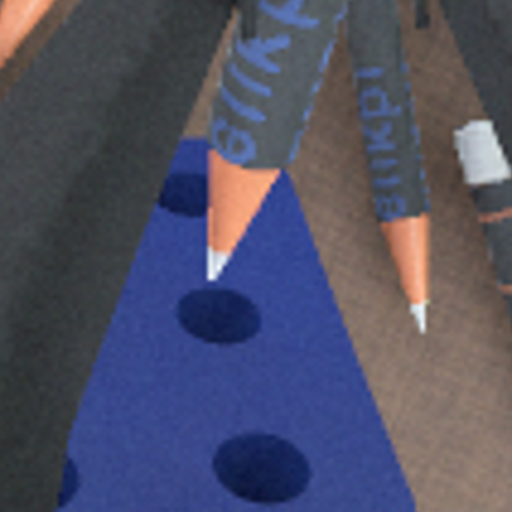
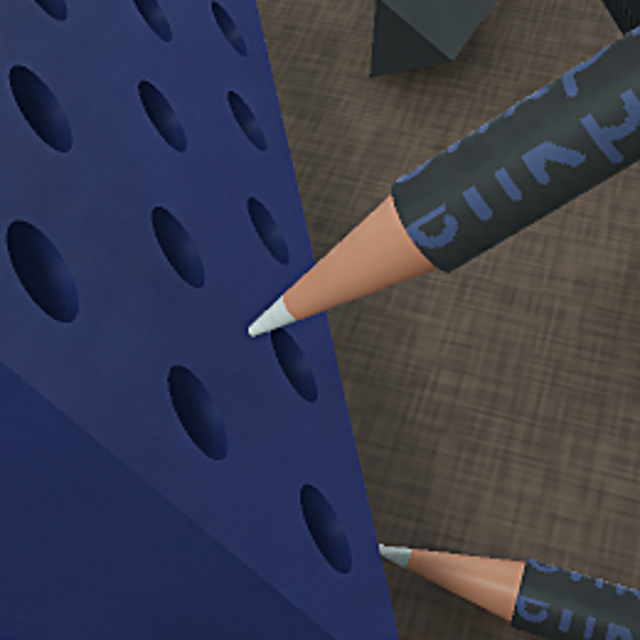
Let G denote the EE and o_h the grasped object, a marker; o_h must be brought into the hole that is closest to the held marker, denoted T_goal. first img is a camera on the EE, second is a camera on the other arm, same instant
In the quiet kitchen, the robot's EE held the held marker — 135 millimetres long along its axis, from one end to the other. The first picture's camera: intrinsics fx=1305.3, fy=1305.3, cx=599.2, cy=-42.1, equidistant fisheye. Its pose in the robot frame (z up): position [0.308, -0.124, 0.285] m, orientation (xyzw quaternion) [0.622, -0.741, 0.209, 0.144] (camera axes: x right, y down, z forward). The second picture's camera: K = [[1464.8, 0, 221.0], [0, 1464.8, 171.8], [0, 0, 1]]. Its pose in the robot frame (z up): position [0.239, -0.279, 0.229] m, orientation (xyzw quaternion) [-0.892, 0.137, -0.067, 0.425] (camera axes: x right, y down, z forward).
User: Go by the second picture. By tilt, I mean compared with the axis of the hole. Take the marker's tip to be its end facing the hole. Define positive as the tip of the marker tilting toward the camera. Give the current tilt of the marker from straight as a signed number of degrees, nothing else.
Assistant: -8
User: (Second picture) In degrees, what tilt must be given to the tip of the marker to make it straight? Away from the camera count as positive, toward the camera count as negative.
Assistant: -8°
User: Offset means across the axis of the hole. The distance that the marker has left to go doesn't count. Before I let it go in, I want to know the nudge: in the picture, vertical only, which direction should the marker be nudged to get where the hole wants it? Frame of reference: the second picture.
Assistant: Down
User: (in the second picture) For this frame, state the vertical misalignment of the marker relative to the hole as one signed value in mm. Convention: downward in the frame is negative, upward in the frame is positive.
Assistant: +5.7 mm
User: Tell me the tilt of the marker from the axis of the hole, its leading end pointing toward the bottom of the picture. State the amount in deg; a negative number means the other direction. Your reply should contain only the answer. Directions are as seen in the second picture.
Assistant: +2
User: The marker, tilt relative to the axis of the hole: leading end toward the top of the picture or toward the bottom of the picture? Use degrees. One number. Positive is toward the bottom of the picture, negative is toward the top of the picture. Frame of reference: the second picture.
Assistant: +2
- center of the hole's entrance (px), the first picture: [219, 315]
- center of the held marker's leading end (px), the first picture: [211, 277]
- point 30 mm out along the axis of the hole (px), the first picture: [241, 154]
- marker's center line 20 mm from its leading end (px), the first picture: [240, 176]
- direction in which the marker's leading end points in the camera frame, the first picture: [-0.37, 0.82, 0.43]
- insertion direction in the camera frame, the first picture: [-0.26, 0.89, 0.37]
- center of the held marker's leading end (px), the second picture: [251, 331]
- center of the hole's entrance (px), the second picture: [198, 412]
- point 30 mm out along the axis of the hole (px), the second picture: [400, 303]
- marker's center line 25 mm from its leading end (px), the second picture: [412, 233]
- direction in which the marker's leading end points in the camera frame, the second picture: [-0.75, 0.51, 0.41]
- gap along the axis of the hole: 11.7 mm
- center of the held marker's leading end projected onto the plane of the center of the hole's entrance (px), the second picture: [174, 373]
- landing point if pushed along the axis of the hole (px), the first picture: [203, 336]
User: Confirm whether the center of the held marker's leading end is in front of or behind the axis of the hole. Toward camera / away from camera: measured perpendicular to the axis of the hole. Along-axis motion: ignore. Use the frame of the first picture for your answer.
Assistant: in front
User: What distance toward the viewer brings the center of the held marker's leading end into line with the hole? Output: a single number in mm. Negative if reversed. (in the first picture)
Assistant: -5.4
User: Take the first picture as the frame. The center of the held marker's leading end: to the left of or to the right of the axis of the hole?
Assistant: left
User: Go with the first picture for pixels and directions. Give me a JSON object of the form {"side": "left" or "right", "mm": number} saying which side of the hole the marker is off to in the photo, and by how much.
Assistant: {"side": "left", "mm": 1.9}
